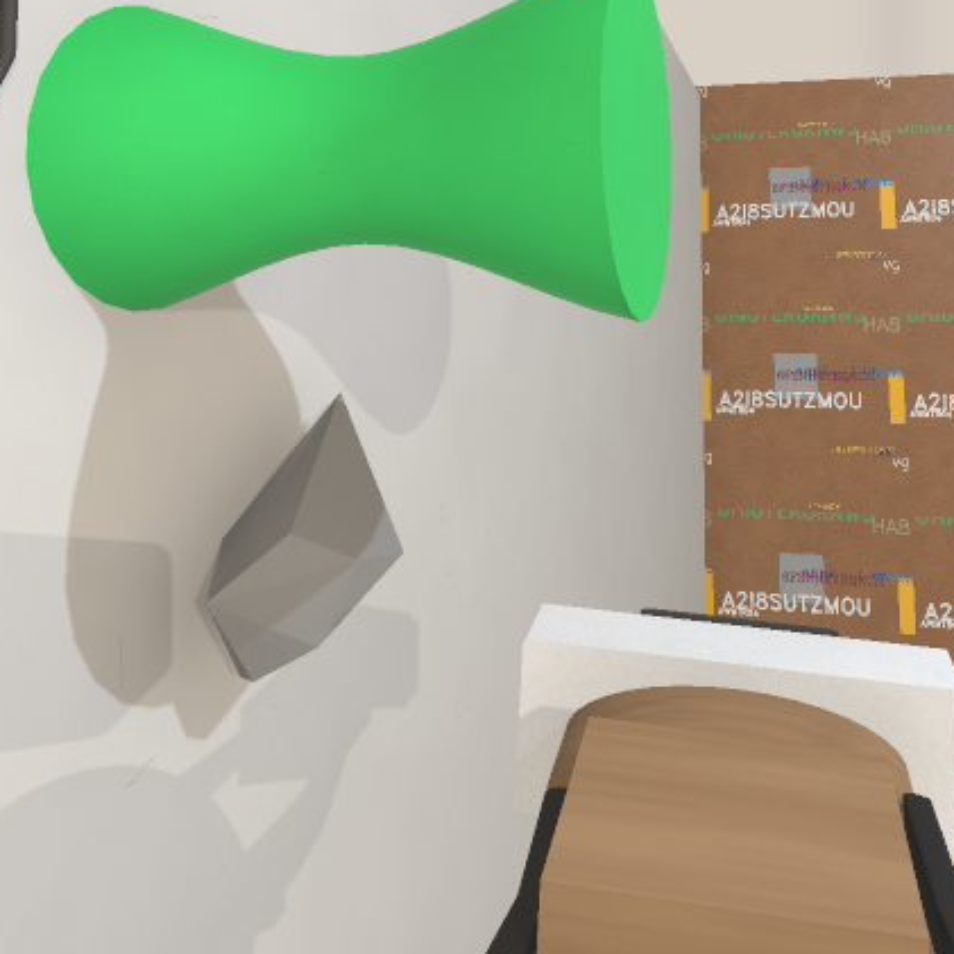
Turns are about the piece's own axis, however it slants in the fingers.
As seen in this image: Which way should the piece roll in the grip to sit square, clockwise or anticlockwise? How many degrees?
anticlockwise, 5°
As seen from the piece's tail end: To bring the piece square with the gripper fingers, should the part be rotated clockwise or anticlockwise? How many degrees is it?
anticlockwise, 5°
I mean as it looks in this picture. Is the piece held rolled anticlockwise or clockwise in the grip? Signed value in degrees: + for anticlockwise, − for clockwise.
-5
